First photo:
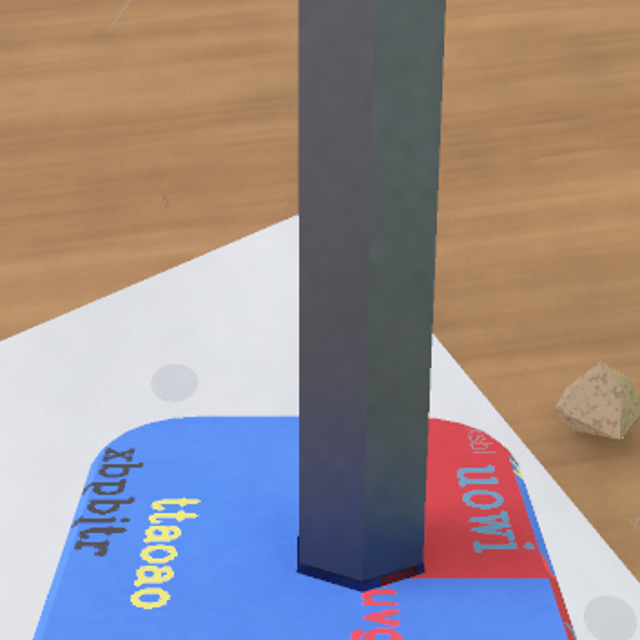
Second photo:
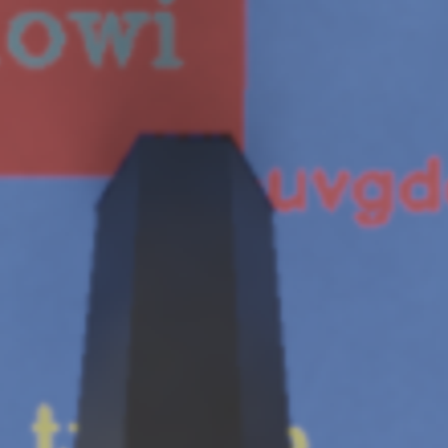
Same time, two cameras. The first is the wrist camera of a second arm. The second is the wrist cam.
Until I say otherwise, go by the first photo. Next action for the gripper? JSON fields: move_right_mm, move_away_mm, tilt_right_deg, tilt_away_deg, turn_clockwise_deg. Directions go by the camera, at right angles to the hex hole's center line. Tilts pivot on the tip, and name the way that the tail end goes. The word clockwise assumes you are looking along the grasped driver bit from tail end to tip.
{"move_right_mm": 0.0, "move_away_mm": 0.0, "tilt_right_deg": 0, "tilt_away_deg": 0, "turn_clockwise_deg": 0}
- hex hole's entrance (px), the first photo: (359, 554)
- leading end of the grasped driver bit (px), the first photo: (359, 551)
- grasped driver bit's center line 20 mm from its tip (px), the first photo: (365, 235)
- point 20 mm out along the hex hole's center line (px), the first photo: (365, 237)
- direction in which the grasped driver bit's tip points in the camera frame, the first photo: [0.00, 0.92, 0.40]
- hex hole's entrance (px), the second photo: (184, 208)
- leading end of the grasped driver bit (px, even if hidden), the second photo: (184, 209)
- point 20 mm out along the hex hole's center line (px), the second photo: (183, 360)
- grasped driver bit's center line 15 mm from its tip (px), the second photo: (183, 319)
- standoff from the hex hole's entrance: 0.2 mm
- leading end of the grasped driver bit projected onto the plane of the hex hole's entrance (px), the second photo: (184, 208)
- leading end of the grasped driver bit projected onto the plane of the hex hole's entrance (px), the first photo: (359, 554)
